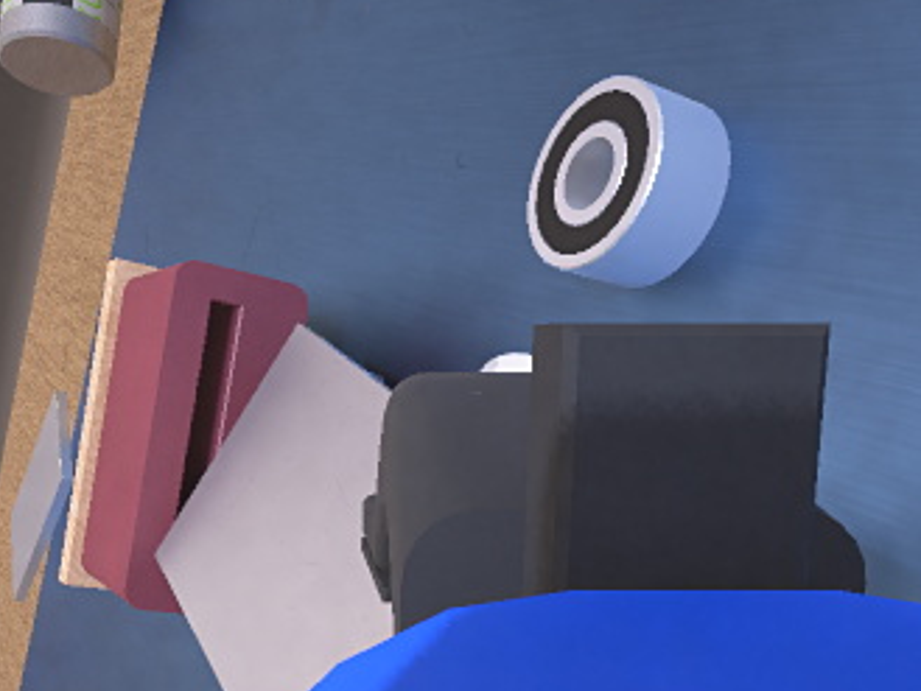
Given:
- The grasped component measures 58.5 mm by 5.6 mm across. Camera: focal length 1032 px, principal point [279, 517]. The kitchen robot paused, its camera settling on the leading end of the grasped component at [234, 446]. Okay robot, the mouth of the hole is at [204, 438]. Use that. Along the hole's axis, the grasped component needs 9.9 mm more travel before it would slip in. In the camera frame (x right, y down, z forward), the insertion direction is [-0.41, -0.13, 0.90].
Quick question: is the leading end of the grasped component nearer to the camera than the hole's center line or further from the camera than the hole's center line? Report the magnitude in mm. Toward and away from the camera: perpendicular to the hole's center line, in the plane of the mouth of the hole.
3 mm further
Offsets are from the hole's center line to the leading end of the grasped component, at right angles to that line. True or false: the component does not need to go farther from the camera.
True
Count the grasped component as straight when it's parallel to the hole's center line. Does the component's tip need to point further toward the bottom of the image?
Yes
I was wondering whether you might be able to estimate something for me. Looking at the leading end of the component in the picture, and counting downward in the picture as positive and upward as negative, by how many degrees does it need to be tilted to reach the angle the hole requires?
+18°
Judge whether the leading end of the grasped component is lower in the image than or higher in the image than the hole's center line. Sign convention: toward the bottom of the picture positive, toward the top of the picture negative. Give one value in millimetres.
1
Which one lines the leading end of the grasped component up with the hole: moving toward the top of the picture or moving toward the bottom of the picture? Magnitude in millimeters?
1 mm up
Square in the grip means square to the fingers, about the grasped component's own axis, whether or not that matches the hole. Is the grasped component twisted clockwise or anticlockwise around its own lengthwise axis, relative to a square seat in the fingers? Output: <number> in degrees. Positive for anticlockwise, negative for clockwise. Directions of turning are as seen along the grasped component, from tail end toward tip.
-28
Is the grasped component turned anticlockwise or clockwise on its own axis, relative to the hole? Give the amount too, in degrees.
17 degrees clockwise
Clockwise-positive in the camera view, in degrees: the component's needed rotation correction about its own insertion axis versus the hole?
-17°
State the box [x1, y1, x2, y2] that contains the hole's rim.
[168, 300, 241, 573]
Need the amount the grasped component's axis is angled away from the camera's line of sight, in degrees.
28
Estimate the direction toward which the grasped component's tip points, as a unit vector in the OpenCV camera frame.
[-0.34, -0.43, 0.84]
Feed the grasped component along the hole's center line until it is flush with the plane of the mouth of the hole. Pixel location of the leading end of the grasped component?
[218, 444]
